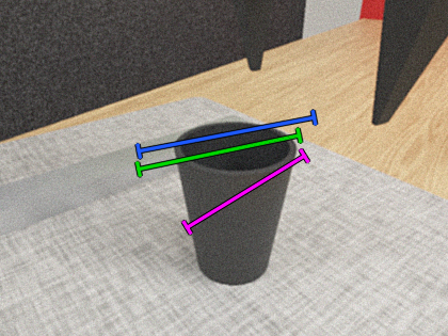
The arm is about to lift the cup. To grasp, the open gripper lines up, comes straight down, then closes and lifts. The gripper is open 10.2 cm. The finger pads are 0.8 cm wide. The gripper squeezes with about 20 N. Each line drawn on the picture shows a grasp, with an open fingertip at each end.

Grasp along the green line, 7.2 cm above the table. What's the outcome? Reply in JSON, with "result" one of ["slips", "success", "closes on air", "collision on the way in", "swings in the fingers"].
{"result": "success"}
